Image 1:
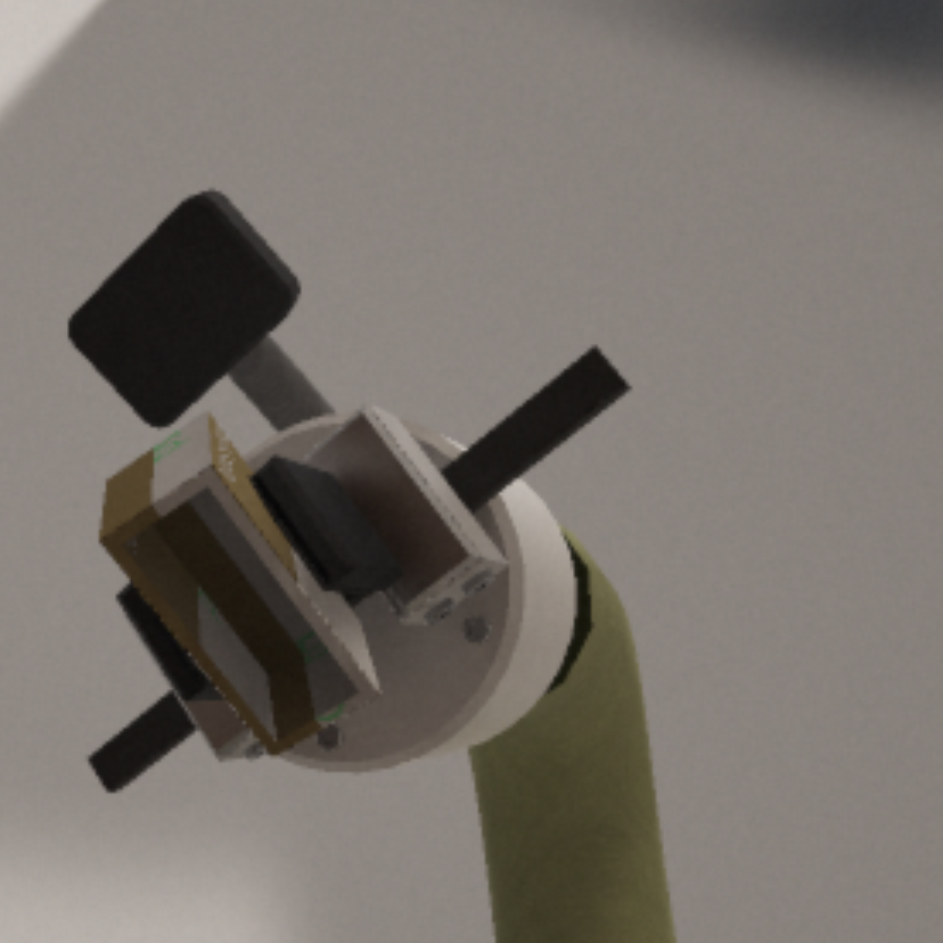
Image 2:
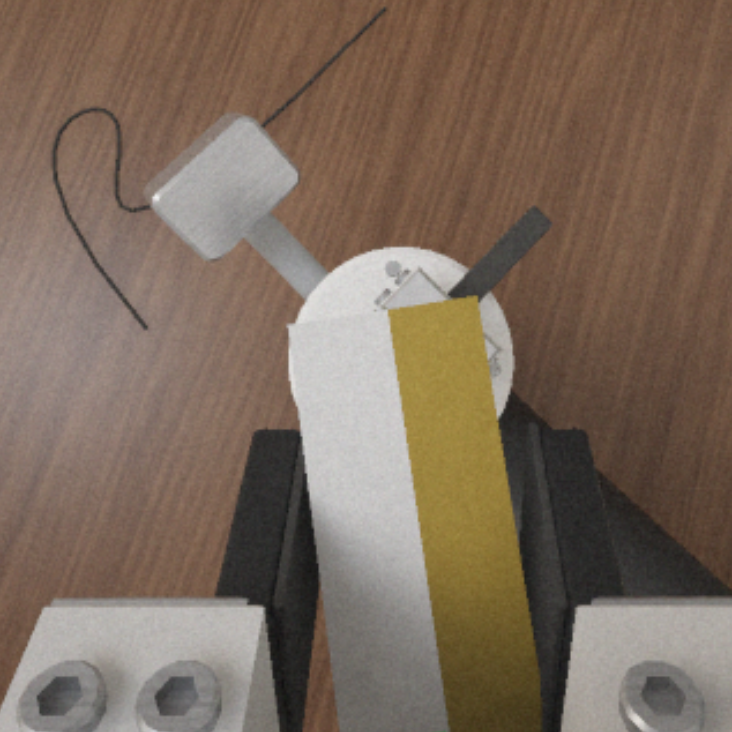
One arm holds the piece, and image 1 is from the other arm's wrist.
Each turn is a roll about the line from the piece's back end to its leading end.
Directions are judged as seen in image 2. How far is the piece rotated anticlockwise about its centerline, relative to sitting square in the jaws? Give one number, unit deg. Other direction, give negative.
9

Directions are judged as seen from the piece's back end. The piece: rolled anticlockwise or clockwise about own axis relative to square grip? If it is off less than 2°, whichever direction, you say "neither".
Anticlockwise

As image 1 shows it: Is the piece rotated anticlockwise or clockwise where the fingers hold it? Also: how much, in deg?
Clockwise, 9°

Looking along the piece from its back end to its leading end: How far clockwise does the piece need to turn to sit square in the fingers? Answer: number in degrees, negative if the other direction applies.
9
